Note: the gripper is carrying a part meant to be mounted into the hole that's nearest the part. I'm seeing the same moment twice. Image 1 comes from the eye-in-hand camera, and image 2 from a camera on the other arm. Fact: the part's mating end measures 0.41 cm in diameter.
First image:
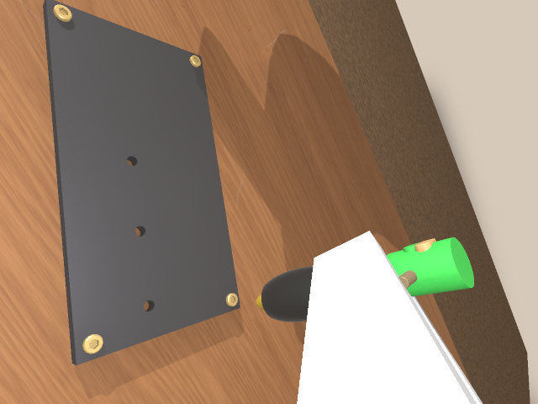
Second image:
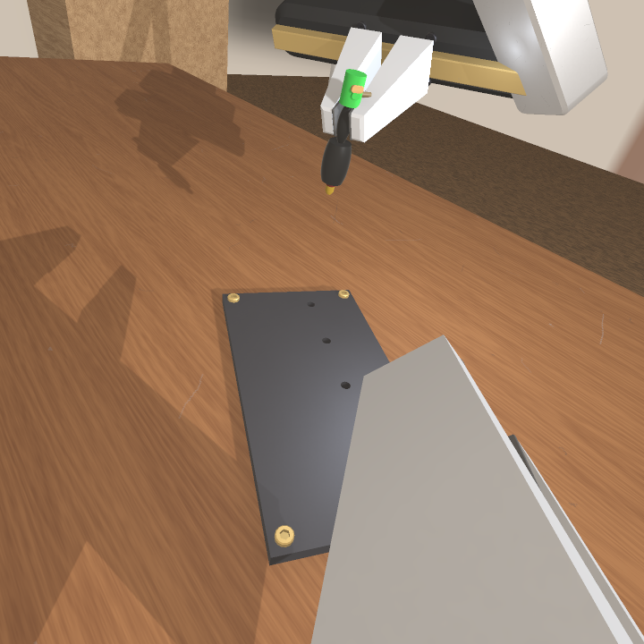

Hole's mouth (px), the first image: (149, 306)
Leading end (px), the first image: (258, 302)
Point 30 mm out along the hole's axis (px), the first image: (187, 306)
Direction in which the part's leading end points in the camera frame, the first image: [-0.67, 0.34, 0.66]
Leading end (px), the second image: (328, 193)
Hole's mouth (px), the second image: (310, 304)
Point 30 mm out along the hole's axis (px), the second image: (318, 258)
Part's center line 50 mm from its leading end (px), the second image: (354, 80)
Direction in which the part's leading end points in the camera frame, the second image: [-0.20, 0.70, 0.69]
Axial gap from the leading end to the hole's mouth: 66.4 mm
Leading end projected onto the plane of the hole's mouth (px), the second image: (309, 305)
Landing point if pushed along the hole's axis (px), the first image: (151, 303)

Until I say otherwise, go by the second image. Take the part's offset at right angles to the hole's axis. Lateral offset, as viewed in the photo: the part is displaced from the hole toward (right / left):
Left

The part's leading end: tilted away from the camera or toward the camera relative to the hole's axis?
Away

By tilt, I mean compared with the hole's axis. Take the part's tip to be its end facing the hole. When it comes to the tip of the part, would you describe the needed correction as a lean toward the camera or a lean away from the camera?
Toward

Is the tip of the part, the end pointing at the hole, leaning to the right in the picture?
No

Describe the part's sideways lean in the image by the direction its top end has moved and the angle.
Right, 3°

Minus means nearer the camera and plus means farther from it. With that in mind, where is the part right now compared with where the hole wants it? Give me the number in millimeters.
-1.0 mm

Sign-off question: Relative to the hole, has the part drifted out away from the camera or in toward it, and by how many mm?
In toward the camera, 1.0 mm
